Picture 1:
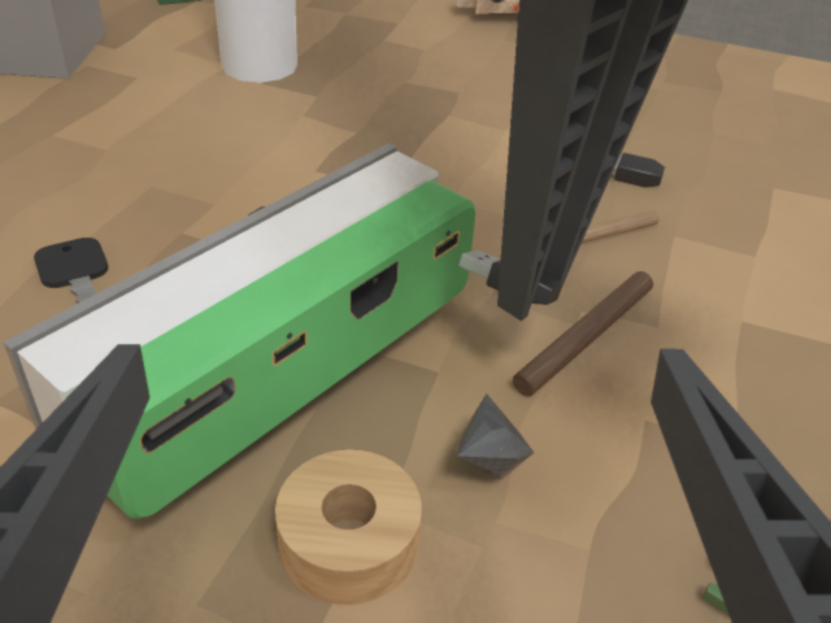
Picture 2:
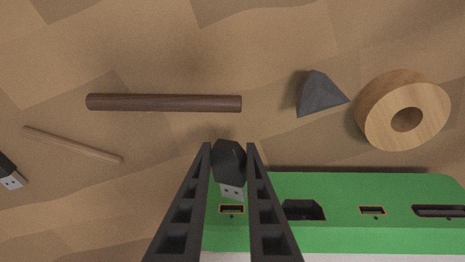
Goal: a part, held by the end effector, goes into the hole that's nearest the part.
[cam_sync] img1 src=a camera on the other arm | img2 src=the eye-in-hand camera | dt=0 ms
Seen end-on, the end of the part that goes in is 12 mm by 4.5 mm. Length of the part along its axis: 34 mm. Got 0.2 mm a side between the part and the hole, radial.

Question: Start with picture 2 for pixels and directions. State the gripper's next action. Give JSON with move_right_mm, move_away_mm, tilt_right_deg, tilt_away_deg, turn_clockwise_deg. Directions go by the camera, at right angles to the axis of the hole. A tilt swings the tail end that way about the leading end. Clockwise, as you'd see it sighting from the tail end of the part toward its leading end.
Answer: {"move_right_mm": -1.3, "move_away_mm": 1.0, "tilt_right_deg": 7, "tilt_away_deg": 1, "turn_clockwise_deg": -23}
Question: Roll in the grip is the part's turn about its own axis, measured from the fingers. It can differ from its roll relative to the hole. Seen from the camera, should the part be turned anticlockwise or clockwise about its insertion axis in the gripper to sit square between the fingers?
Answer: Anticlockwise
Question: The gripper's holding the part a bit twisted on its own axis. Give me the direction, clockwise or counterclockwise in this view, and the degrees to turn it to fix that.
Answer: Counterclockwise, 22.7°
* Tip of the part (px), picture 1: (467, 257)
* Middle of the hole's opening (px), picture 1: (446, 245)
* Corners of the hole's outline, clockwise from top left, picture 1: (435, 247), (458, 232), (457, 243), (434, 258)
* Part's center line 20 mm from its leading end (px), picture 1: (518, 279)
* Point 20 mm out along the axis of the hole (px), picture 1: (491, 269)
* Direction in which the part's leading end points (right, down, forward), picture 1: [-0.82, -0.39, 0.41]
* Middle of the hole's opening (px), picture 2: (231, 208)
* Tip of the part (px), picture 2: (234, 196)
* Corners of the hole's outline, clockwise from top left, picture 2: (220, 204), (243, 205), (243, 212), (219, 212)
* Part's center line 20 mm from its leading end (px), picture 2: (229, 166)
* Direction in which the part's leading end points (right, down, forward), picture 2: [0.12, 0.81, 0.57]
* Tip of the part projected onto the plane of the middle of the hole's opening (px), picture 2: (234, 210)
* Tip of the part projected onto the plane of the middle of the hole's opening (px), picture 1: (444, 244)
